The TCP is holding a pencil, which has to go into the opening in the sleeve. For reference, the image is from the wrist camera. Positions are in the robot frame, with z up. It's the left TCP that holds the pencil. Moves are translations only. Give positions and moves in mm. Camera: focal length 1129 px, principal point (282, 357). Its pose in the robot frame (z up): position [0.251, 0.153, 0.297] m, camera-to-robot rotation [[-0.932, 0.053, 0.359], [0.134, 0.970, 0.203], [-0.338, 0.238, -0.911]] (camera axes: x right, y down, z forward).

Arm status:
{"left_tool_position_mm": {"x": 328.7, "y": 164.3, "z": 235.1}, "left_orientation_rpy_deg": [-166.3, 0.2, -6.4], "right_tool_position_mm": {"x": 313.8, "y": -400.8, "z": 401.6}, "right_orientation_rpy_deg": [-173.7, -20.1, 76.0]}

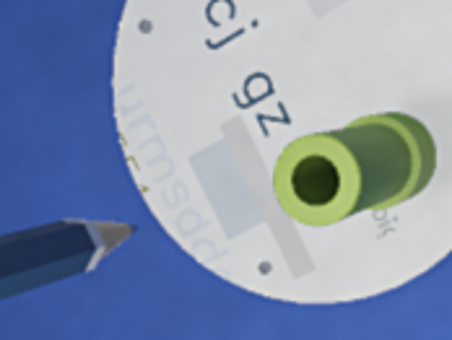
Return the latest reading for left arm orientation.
[-166.3, 0.2, -6.4]

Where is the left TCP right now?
{"x": 328.7, "y": 164.3, "z": 235.1}

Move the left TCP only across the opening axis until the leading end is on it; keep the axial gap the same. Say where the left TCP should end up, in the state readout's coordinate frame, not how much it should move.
{"x": 327.7, "y": 165.2, "z": 235.1}
